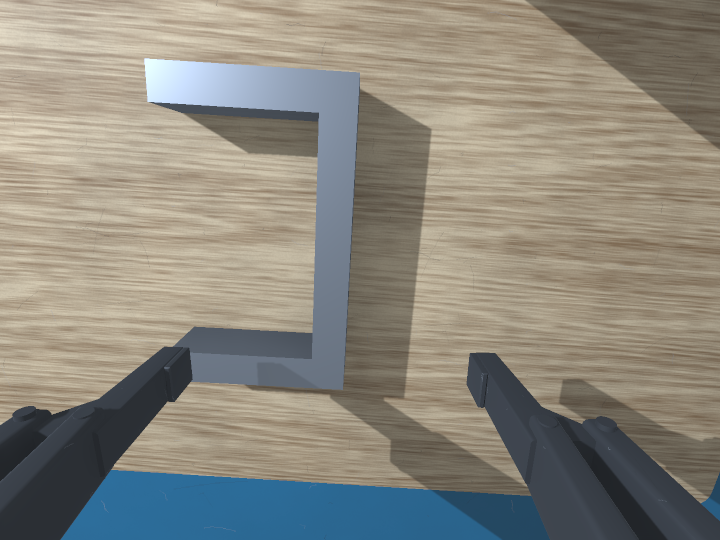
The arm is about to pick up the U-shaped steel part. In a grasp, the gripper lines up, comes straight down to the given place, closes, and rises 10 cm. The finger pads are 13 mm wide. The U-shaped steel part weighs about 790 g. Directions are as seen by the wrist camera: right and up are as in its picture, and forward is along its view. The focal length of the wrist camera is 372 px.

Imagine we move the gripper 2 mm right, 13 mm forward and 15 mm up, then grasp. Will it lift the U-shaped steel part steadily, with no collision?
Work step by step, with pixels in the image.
Open fingertips: [210, 318] and [462, 323]
Their height above the table: 35 mm
Way in: clear.
Between the pads: nothing. They close 8 mm short of it.
Answer: No

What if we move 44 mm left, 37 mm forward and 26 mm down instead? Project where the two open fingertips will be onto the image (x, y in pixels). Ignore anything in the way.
[134, 398] and [352, 402]

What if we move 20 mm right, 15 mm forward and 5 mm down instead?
[256, 366] and [505, 371]

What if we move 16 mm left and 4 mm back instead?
[142, 366] and [427, 371]

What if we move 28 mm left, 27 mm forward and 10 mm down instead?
[156, 369] and [387, 373]

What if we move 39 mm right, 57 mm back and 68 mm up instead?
[251, 117] and [716, 127]

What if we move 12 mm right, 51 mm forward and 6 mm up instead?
[261, 326] and [462, 330]

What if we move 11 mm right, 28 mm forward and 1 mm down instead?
[245, 349] and [474, 354]
